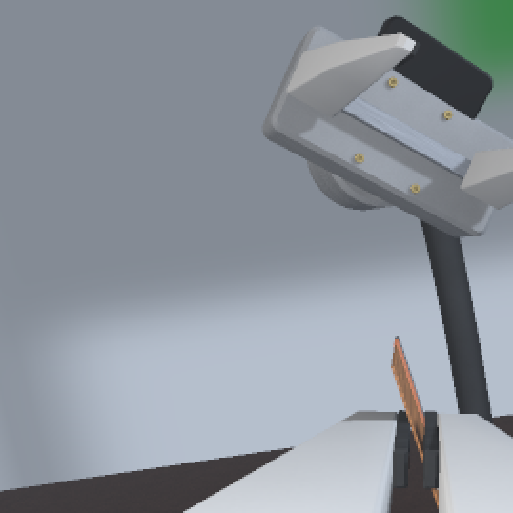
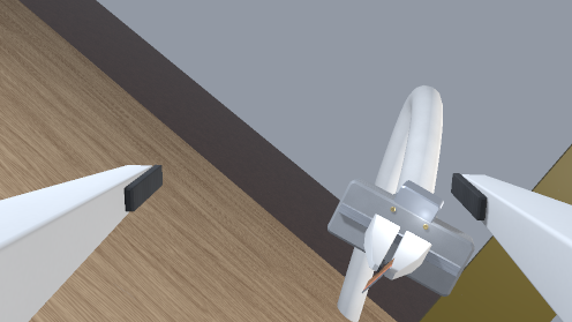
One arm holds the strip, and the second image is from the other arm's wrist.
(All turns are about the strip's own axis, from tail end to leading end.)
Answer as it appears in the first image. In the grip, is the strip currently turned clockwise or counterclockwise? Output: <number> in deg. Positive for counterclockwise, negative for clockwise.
19.3
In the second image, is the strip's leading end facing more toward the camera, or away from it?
toward
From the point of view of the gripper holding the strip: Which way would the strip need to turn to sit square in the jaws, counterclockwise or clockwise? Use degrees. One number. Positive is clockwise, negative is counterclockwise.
19.3
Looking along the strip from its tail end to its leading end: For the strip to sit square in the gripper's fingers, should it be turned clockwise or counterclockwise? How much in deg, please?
clockwise, 19.3°
